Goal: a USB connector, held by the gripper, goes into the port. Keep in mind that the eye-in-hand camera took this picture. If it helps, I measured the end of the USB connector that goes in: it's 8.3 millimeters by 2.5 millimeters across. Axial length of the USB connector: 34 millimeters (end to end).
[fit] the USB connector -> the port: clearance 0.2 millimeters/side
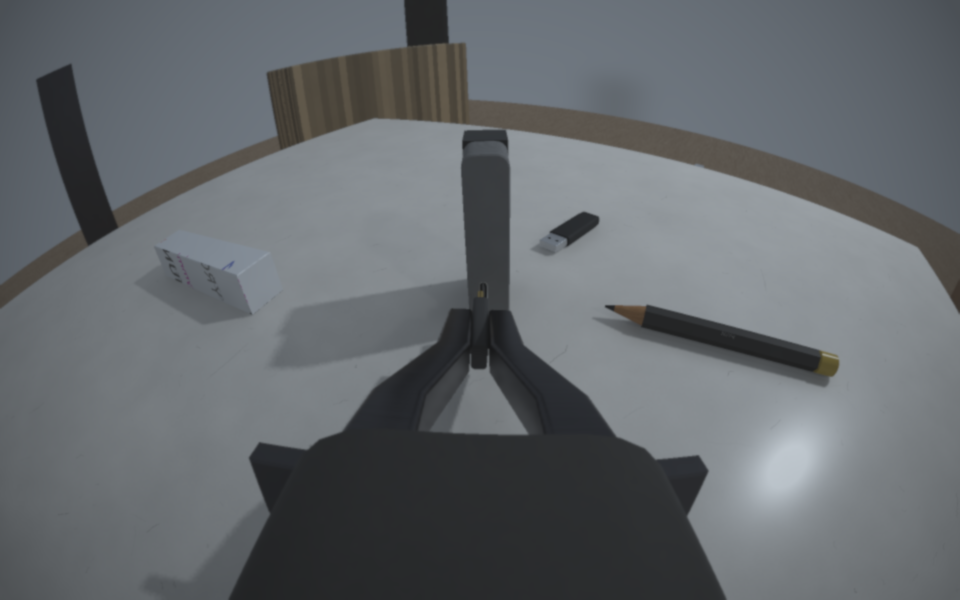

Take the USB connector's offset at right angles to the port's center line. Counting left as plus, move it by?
-1 mm
